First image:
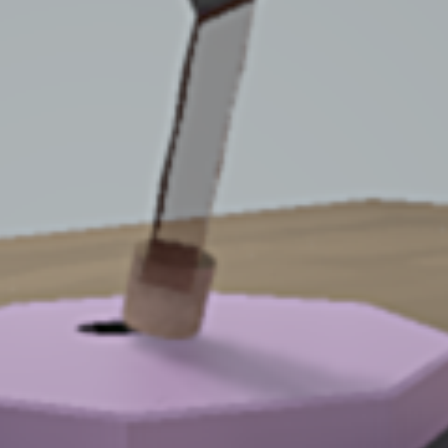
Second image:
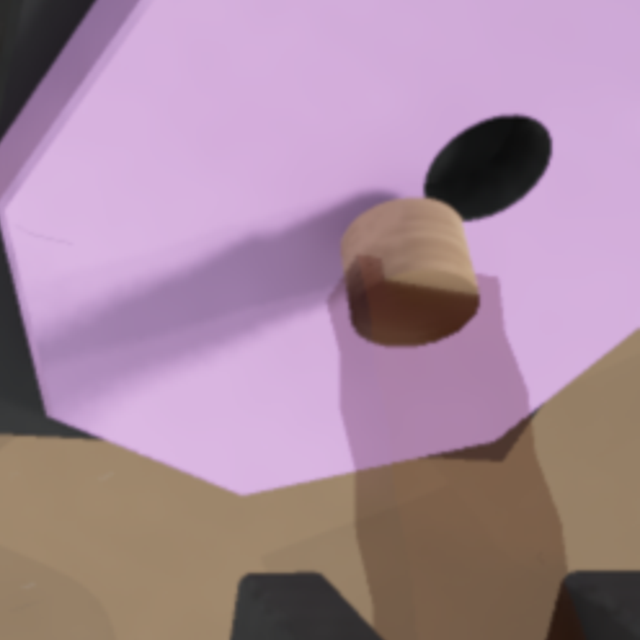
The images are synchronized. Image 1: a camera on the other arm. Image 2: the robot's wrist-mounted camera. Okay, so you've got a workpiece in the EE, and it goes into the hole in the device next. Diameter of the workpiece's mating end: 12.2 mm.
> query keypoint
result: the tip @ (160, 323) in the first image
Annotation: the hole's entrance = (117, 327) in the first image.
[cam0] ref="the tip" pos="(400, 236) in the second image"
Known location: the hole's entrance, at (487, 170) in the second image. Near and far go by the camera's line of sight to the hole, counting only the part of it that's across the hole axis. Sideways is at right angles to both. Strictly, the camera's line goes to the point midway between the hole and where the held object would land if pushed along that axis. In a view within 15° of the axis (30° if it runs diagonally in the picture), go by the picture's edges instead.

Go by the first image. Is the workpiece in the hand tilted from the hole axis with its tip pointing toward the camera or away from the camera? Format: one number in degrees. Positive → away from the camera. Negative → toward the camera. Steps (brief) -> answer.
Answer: If it were straight, the workpiece would be seen about 79° from end-on
It's seen about 69° from end-on
Its tail end leans 79 - 69 = 10° toward the camera, so its tip points away from the camera
Final answer: 10
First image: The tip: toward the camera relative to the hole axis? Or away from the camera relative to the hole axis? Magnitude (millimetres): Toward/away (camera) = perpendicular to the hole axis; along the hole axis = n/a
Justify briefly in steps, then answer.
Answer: The first image: tip at (160, 323), hole at (117, 327)
The second image: tip at (400, 236), hole at (487, 170)
Let g be the gap along the axis, d the offset away from the first image's camera, and s the offset to the right in the first image
s ≈ 6.7 mm
In the first image it looks 0.4 mm out along the axis: 0.98 g + 0.19 d = 0.4
In the second image it looks -10.4 mm across the axis (right is positive): 0.67 d - 0.75 s = -10.4
Solving: g = 2.0 mm, d = -8.0 mm
Final answer: Toward, 8.0 mm
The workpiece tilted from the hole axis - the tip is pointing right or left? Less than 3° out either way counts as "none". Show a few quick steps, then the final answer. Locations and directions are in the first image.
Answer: Tip at (160, 323)
30 mm back along its center line: (201, 127)
If it were straight, that would be at (156, 119)
The difference has a component of 43.5 px right
At about 7.05 px/mm, that's 43.5 / 7.05 = 6.2 mm
Its tail end leans asin(6.2 / 30) = 12° that way, so its tip points left
Final answer: Left
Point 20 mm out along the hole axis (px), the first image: (113, 198)
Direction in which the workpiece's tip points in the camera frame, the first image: [-0.17, 0.91, 0.38]
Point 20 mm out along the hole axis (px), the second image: (584, 273)
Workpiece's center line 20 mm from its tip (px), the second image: (426, 375)
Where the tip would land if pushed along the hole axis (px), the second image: (392, 227)
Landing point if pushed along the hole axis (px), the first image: (161, 336)
